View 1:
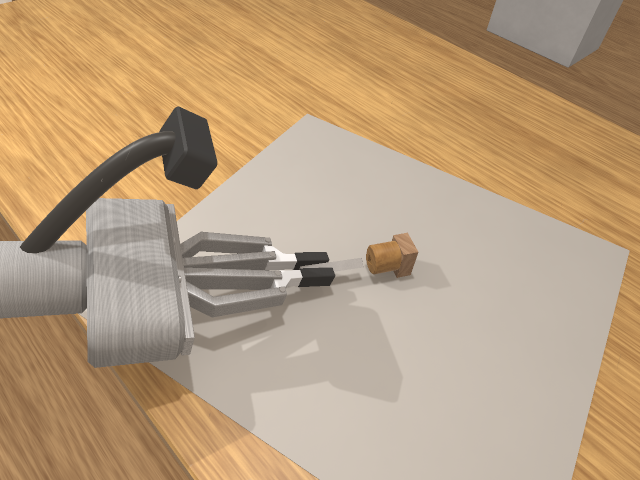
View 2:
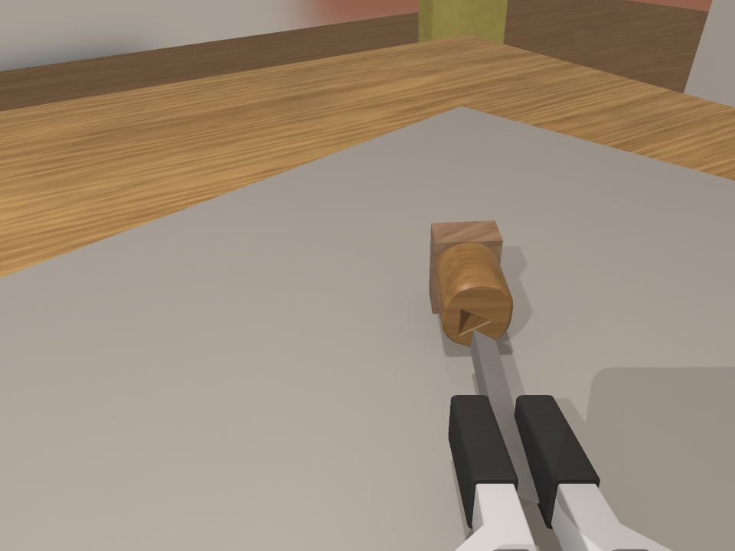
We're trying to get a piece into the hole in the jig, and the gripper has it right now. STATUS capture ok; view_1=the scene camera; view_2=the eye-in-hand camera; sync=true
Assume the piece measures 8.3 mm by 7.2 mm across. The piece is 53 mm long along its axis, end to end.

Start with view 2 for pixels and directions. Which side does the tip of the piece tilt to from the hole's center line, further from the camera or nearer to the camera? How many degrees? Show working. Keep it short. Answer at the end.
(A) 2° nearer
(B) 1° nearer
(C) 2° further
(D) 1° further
Tip at (479, 339)
30 mm back along its center line: (498, 417)
If it were straight, that would be at (500, 420)
The difference has a component of 3.1 px nearer to the camera
At about 2.5 px/mm, that's 3.1 / 2.5 = 1.2 mm
Its tail end leans asin(1.2 / 30) = 2° that way, so its tip points further from the camera
So: C
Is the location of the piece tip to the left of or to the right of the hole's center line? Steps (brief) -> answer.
Tip at (479, 339), hole at (470, 322)
Gap along the axis ≈ 7.5 mm
Pushed straight in, it lands at (475, 322)
Its miss has a component of 5.1 px to the right
Scale that way ≈ 3.24 px/mm
Offset = 5.1 / 3.24 = 1.6 mm
So: Right
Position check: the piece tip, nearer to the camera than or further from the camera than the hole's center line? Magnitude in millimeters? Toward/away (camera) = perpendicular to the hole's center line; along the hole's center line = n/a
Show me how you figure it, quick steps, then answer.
View 2: tip at (479, 339), hole at (470, 322)
View 1: tip at (361, 262), hole at (369, 259)
Let g be the gap along the axis, d the offset away from view 2's camera, and s the offset to the right in view 2
s ≈ 1.6 mm
In view 2 it looks 5.5 mm out along the axis: 0.68 g + 0.74 d - 0.01 s = 5.5
In view 1 it looks 6.8 mm out along the axis: 0.94 g + 0.21 d - 0.26 s = 6.8
Solving: g = 7.6 mm, d = 0.5 mm
So: Further, 0.5 mm
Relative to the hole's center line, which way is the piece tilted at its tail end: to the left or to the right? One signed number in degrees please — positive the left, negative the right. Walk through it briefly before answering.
Tip at (479, 339)
30 mm back along its center line: (498, 417)
If it were straight, that would be at (500, 420)
The difference has a component of 1.6 px to the left
At about 4.02 px/mm, that's 1.6 / 4.02 = 0.4 mm
Its tail end leans asin(0.4 / 30) = 1° that way, so its tip points to the right
So: 1
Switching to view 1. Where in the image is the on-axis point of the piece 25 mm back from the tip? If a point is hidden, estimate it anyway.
(333, 267)
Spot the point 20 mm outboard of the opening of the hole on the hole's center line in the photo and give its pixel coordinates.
(347, 263)
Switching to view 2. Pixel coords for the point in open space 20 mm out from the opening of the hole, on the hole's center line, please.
(481, 369)
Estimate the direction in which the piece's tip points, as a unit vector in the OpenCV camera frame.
[0.02, -0.56, 0.83]
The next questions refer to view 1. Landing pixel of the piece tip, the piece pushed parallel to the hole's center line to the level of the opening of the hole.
(370, 261)
